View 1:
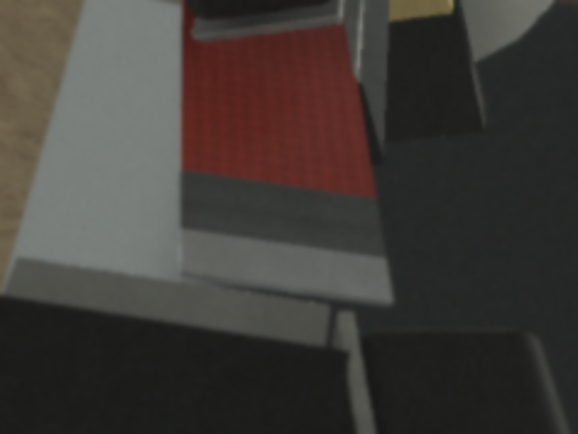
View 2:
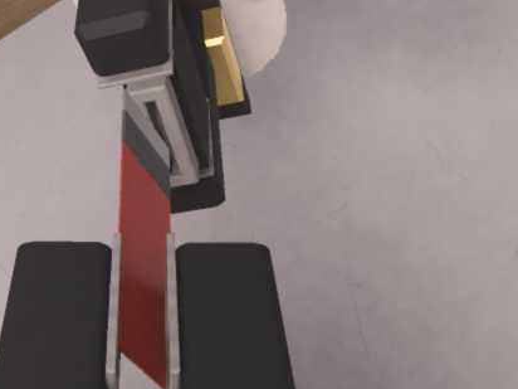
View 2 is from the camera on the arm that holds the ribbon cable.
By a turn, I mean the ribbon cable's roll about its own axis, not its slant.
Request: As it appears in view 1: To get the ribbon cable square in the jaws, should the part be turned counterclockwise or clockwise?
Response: Counterclockwise
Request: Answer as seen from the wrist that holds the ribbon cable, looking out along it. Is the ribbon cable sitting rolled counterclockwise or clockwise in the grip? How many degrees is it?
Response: 27 deg counterclockwise
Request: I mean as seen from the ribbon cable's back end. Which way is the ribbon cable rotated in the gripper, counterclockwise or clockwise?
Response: Counterclockwise
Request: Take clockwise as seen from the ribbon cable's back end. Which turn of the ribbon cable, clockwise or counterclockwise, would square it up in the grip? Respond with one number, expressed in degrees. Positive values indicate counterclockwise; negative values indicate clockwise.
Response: -27
